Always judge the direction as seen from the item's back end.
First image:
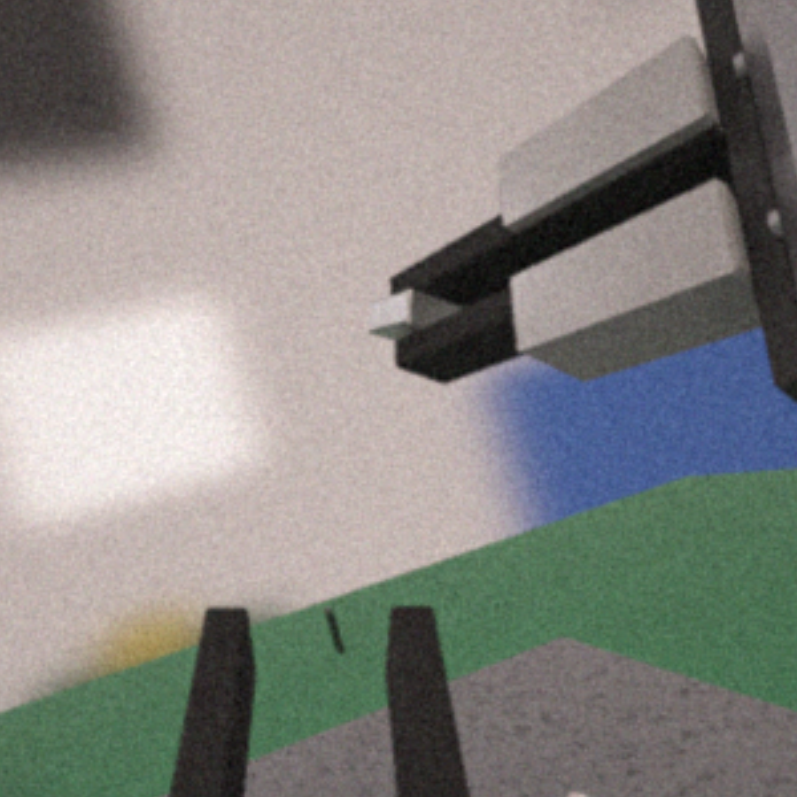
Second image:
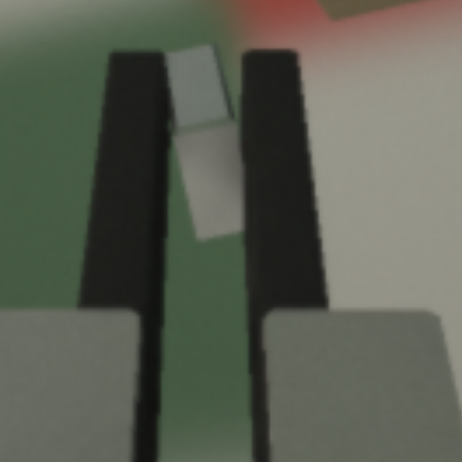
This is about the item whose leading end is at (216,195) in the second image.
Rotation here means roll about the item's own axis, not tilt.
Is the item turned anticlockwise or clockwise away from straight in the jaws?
Anticlockwise
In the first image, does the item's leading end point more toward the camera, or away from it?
Toward
